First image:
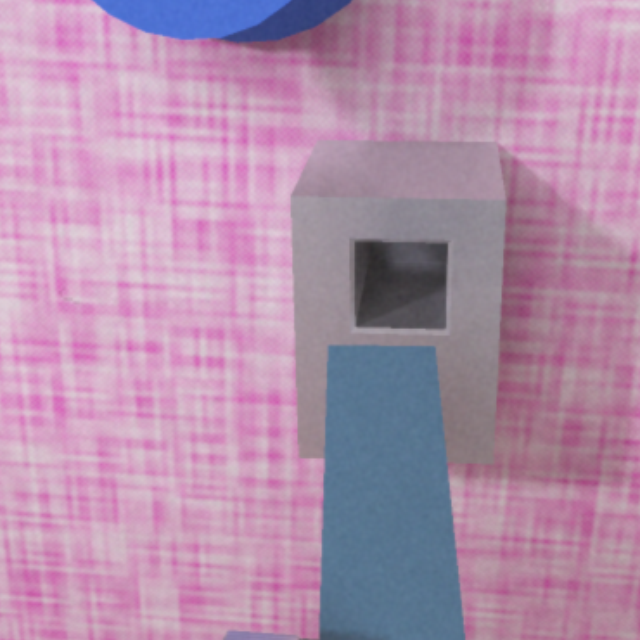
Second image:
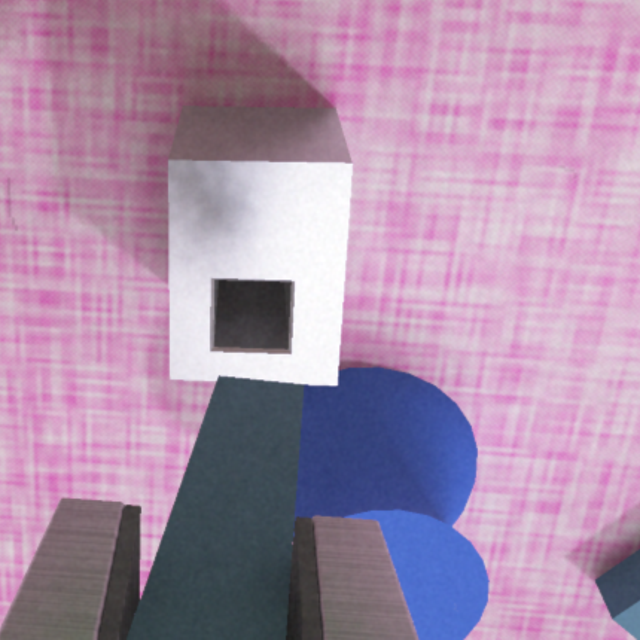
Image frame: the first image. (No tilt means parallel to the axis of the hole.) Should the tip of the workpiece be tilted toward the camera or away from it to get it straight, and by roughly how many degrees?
Away from the camera, 12°
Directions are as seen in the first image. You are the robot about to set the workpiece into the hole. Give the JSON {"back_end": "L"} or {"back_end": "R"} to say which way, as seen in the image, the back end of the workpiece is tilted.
{"back_end": "R"}
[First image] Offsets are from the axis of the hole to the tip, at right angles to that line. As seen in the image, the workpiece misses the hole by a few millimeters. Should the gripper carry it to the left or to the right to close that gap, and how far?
To the right, 0.9 mm
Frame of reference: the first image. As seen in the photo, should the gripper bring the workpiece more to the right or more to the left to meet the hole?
It should bring it more to the right.
